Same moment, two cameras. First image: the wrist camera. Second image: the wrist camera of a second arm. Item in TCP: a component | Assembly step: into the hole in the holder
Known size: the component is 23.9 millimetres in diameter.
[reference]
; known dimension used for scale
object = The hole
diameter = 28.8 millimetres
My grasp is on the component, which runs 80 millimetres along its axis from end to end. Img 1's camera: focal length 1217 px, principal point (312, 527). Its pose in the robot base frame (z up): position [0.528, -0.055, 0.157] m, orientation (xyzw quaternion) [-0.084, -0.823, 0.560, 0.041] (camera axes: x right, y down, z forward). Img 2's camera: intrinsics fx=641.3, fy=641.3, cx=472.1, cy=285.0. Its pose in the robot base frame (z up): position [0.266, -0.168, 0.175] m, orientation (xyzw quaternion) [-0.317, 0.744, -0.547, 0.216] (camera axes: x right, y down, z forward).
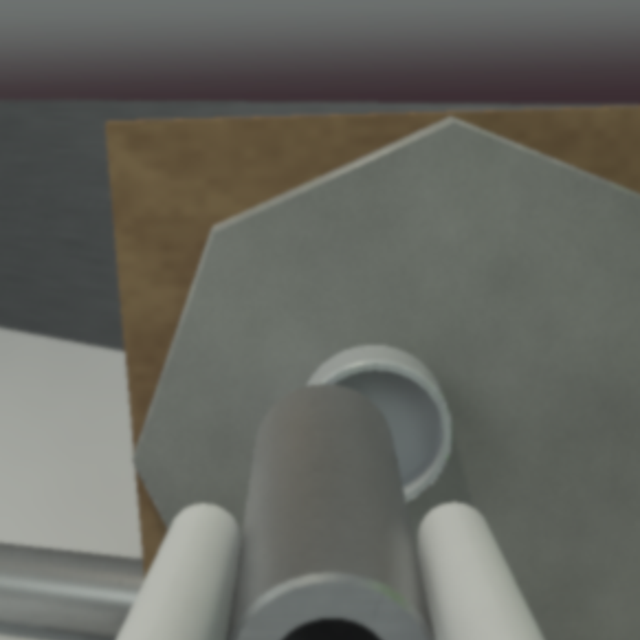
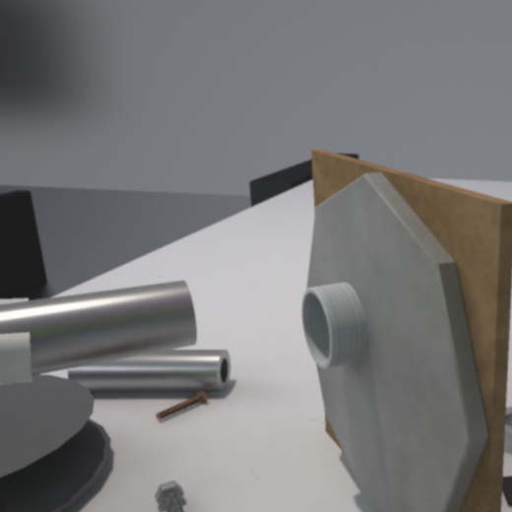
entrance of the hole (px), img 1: (375, 437)
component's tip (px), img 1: (324, 451)
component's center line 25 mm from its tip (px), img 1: (326, 501)
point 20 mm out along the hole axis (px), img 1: (379, 468)
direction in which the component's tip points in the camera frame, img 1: [0.00, -0.36, 0.93]
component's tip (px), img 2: (188, 312)
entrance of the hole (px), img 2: (315, 328)
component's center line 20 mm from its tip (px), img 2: (126, 322)
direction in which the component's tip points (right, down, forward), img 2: [0.83, -0.15, 0.54]
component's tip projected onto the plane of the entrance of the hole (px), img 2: (304, 293)
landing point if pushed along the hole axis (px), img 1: (323, 385)
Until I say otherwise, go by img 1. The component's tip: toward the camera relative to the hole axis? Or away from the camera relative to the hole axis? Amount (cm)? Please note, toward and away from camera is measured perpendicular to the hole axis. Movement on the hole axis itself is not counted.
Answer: 1.20 cm toward
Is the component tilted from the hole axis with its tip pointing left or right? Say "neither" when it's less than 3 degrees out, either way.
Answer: neither
